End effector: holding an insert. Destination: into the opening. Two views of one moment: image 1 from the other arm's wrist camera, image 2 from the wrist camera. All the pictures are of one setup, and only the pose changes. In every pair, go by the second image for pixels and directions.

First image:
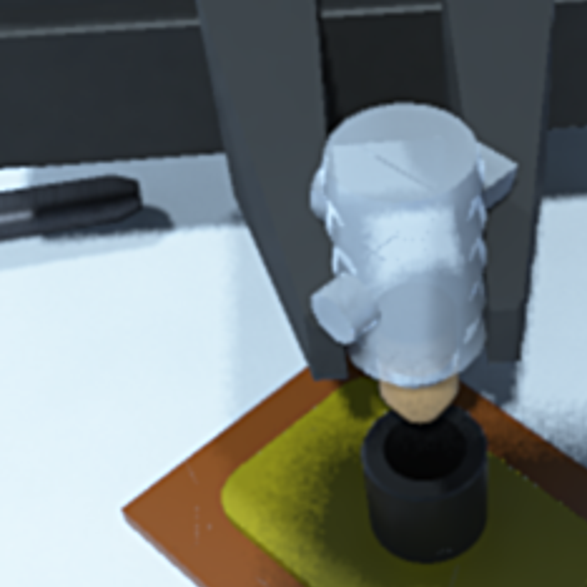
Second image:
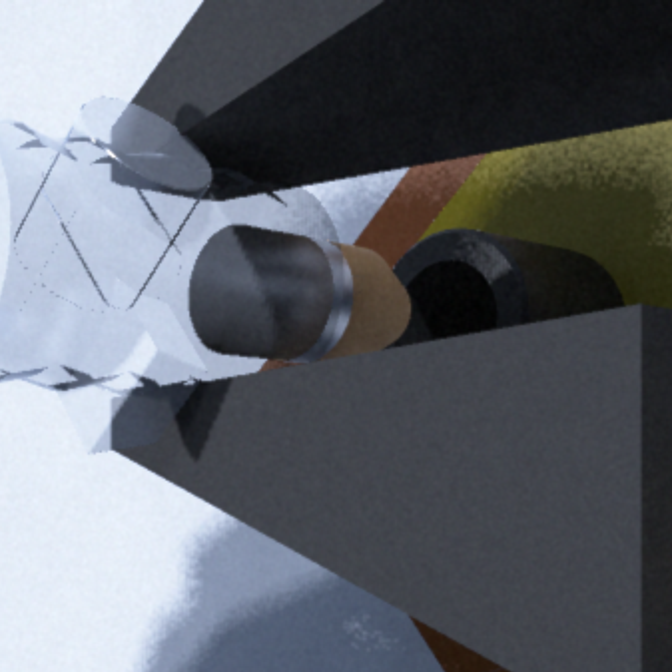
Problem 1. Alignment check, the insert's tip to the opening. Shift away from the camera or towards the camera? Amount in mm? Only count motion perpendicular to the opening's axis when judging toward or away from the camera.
0 mm
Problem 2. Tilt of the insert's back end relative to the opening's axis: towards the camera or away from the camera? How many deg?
0.1° away
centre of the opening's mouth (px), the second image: [443, 323]
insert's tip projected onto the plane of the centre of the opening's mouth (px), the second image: [447, 320]

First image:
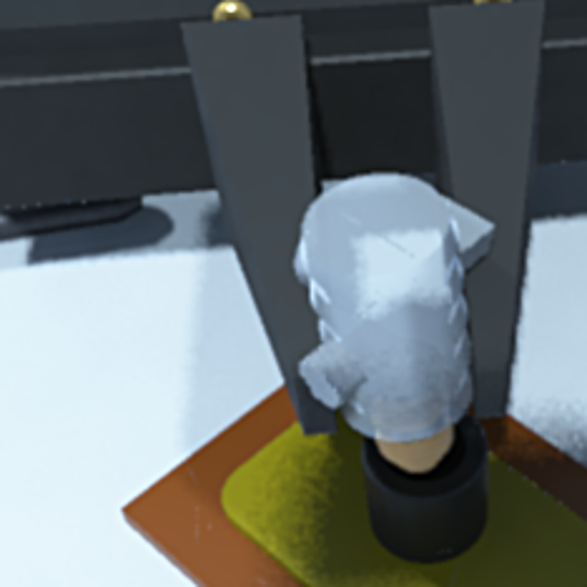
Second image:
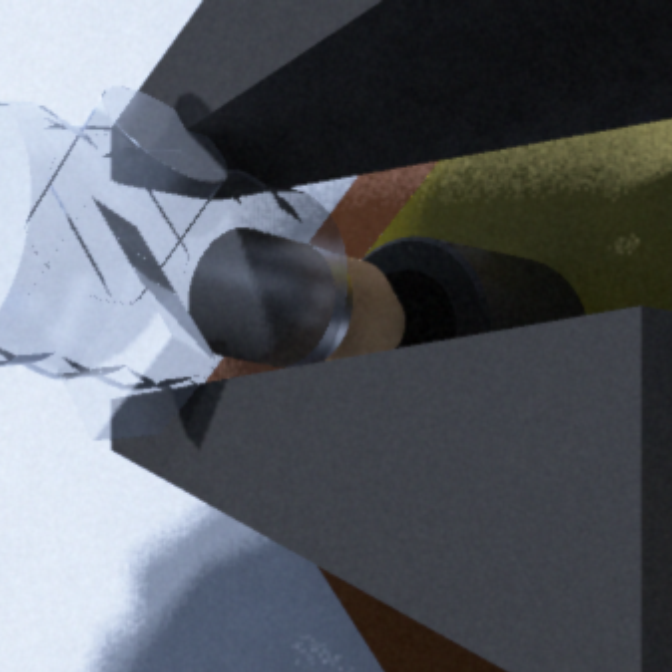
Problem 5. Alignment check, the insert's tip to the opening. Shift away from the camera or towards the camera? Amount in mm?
2 mm towards
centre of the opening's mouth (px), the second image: [399, 336]
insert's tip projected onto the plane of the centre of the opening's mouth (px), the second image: [383, 327]
